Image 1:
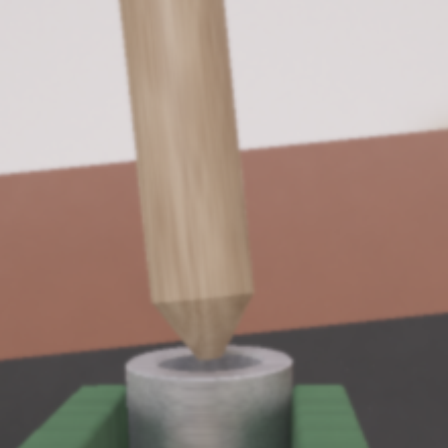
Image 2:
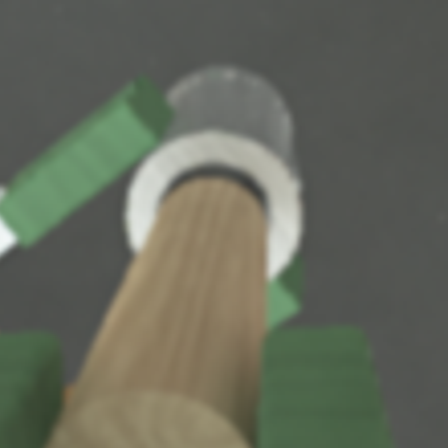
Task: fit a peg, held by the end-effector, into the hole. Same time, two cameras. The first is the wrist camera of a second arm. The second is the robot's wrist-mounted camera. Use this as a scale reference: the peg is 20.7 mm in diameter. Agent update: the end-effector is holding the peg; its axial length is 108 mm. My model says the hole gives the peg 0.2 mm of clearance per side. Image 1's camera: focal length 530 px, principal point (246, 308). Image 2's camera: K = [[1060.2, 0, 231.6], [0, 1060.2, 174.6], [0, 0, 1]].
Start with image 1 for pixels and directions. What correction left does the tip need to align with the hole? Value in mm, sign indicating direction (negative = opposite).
0.0
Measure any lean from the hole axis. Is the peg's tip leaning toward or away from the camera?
It's leaning toward the camera.
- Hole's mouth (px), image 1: (209, 359)
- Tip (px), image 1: (209, 357)
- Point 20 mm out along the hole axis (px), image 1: (207, 261)
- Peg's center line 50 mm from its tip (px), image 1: (183, 110)
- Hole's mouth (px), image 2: (214, 218)
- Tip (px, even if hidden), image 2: (214, 218)
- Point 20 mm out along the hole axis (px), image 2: (210, 256)
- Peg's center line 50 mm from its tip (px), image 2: (195, 300)
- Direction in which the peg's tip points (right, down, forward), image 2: [0.04, -0.19, 0.98]
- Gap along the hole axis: 0.4 mm
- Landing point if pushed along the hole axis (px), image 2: (214, 218)
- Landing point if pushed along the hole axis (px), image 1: (209, 359)
